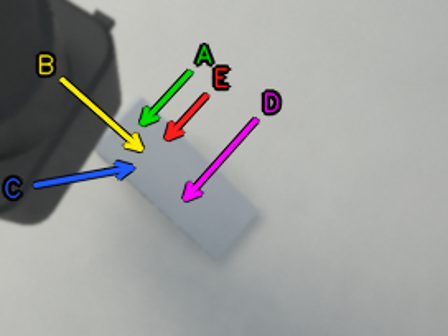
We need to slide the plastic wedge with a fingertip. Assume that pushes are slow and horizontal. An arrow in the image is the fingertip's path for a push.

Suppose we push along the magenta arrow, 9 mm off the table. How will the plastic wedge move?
It slides, and turns clockwise by about 40° (seen from above).
